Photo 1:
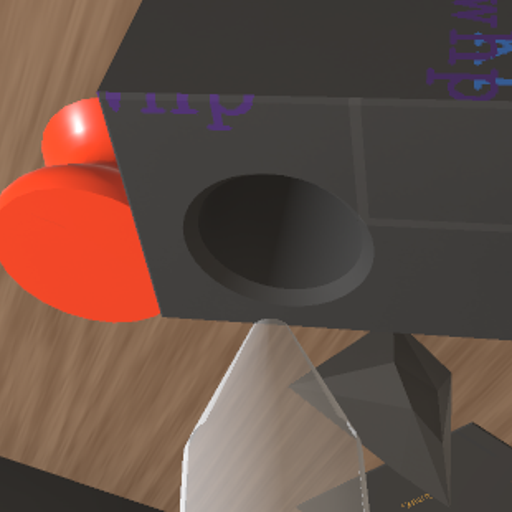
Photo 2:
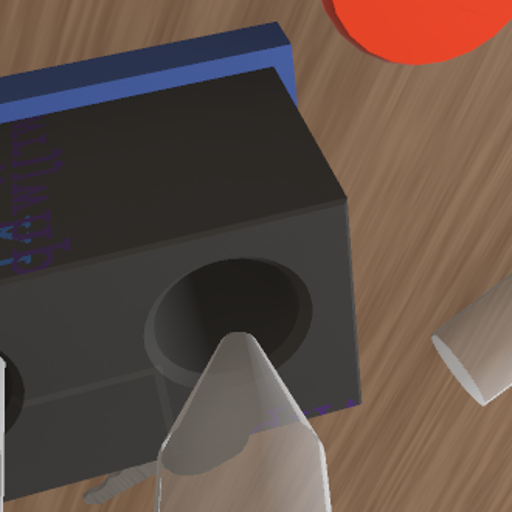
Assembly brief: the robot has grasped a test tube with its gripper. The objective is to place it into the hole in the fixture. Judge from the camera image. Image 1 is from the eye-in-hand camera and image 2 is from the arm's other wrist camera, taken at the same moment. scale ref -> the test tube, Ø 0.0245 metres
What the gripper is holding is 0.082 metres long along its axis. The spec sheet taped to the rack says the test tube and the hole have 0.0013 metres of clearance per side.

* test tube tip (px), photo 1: [270, 331]
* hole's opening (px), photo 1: [277, 243]
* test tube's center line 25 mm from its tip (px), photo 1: [273, 477]
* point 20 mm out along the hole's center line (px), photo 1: [253, 348]
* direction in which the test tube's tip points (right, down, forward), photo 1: [-0.04, -0.55, 0.83]
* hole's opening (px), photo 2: [229, 325]
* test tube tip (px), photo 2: [238, 344]
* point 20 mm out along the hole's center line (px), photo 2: [255, 410]
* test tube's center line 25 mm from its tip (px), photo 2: [241, 481]
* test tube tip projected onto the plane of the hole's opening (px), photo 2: [224, 297]
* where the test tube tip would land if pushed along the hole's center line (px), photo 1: [283, 272]
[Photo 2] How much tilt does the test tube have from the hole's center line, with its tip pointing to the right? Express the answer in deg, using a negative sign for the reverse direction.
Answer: 12
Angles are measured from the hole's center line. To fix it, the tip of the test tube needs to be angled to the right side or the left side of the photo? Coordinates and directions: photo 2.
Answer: It needs to be angled to the left side.
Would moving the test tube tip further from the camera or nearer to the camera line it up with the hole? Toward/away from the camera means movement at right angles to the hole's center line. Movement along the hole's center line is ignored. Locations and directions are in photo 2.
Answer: further
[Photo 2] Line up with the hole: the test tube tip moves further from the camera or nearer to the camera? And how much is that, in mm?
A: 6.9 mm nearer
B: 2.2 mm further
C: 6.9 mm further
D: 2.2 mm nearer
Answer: C
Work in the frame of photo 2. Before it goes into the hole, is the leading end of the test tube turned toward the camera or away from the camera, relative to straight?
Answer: toward
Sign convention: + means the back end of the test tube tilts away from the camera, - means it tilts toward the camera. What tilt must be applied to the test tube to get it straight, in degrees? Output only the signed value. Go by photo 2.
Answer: -3
